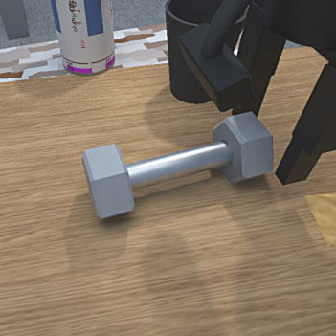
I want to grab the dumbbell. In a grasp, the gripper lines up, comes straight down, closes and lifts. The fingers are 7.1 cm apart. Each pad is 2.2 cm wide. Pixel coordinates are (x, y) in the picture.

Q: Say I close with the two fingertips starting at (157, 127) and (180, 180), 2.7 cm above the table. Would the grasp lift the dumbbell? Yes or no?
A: Yes
